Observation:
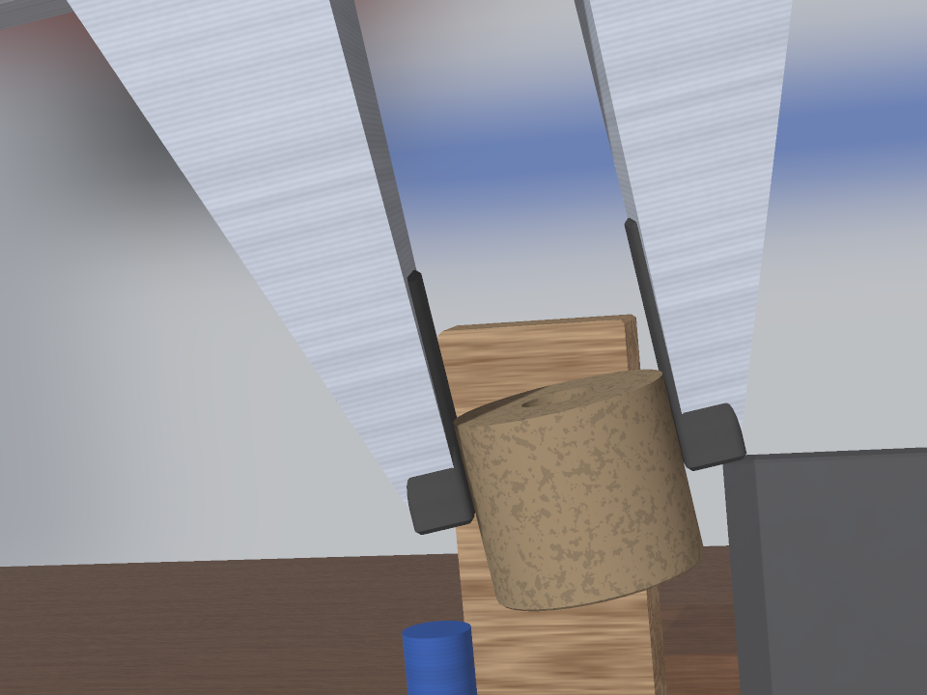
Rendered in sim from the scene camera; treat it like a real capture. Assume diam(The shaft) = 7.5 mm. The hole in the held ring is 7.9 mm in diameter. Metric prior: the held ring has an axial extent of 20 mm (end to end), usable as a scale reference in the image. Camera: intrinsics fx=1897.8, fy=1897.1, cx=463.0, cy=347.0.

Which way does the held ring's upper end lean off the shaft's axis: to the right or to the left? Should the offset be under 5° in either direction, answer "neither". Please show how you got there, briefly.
Lower end at (600, 576)
20 mm back along its center line: (557, 398)
If it were straight, that would be at (585, 394)
The difference has a component of 27.7 px to the left
At about 9.33 px/mm, that's 27.7 / 9.33 = 3.0 mm
Its upper end leans asin(3.0 / 20) = 9° that way, so its lower end points to the right
Answer: Left
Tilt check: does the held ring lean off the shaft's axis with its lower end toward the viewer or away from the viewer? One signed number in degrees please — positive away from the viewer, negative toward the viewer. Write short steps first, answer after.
If it were straight, the held ring would be seen about 77° from end-on
It's seen about 77° from end-on
Its upper end leans 77 - 77 = 0°
Answer: 0
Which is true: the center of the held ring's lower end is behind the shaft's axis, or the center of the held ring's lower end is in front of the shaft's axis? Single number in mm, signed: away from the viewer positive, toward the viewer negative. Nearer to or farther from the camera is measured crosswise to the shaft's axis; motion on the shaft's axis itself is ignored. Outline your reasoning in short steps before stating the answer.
Lower end at (600, 576), shaft at (436, 629)
Gap along the axis ≈ 3.8 mm
Pushed straight on, it lands at (603, 611)
Its miss has a component of 3.3 px away from the viewer
Scale that way ≈ 2.23 px/mm
Offset = 3.3 / 2.23 = 1.5 mm
Answer: 1.5
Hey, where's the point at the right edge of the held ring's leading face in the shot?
(704, 552)
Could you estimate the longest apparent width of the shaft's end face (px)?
69
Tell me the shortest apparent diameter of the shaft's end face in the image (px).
17
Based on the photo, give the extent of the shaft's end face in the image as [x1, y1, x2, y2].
[401, 620, 470, 638]
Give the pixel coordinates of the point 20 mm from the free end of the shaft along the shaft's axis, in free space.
(419, 446)
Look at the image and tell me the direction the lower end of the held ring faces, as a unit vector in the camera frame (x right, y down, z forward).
[0.24, 0.97, 0.10]
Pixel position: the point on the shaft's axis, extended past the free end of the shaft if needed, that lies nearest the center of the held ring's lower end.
(433, 594)
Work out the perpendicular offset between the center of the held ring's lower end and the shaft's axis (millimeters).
18.3
